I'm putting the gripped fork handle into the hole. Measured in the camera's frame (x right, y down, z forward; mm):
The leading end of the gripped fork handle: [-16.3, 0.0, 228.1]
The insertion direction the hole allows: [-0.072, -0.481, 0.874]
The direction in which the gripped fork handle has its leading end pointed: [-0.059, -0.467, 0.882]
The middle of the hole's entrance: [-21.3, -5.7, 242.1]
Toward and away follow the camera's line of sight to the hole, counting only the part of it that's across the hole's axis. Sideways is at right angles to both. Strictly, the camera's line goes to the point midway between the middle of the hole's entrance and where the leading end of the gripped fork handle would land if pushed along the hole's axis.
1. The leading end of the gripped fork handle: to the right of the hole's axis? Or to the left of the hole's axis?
right

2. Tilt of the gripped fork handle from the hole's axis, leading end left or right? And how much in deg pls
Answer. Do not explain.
right, 1 deg

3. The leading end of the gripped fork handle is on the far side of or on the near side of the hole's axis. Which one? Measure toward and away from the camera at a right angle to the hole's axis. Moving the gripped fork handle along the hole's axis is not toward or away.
near side

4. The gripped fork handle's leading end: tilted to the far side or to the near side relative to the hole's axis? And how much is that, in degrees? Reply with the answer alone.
far side, 1 deg
